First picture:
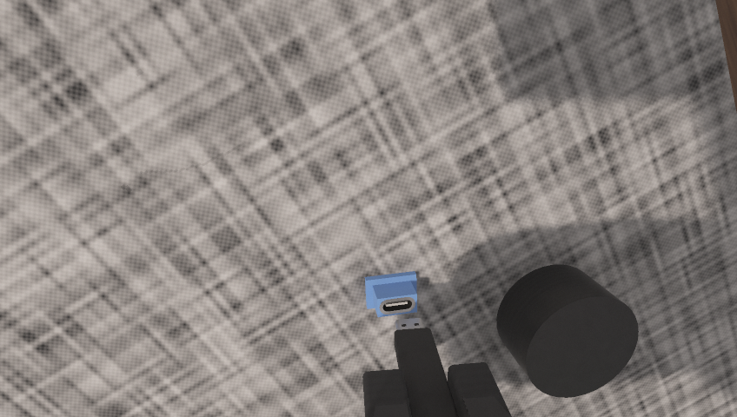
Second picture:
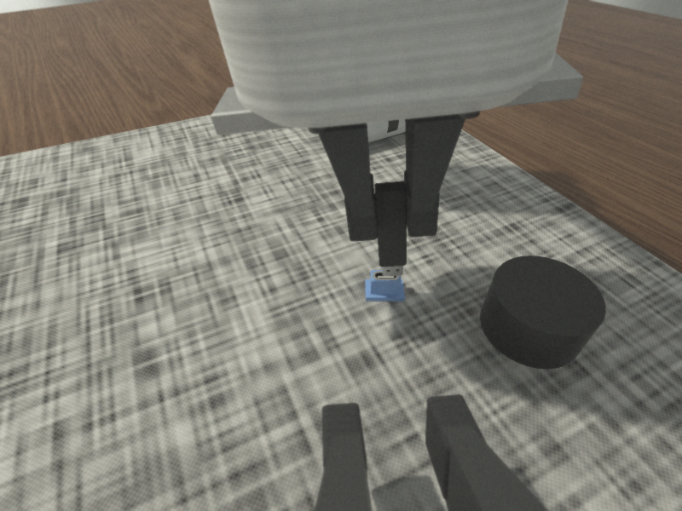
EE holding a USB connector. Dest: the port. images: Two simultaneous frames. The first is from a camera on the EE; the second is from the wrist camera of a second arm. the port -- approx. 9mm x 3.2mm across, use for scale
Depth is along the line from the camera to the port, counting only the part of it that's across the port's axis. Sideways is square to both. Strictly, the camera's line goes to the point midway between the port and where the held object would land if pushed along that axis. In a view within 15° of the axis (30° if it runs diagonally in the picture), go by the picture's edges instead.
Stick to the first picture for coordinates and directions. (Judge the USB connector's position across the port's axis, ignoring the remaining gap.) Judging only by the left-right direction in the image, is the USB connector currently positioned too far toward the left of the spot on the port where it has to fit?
No

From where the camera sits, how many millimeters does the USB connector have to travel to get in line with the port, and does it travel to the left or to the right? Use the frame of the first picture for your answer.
1.2 mm, to the left

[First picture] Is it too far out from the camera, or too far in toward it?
Too far out from the camera, 3.7 mm.
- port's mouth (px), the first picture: (397, 305)
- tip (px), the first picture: (408, 321)
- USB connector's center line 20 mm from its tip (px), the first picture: (420, 368)
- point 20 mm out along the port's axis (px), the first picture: (415, 348)
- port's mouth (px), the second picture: (385, 275)
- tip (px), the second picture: (392, 274)
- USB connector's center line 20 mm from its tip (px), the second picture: (391, 236)
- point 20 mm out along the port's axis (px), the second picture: (389, 239)
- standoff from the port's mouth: 4.3 mm
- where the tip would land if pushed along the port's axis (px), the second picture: (392, 281)
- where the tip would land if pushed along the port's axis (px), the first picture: (405, 313)
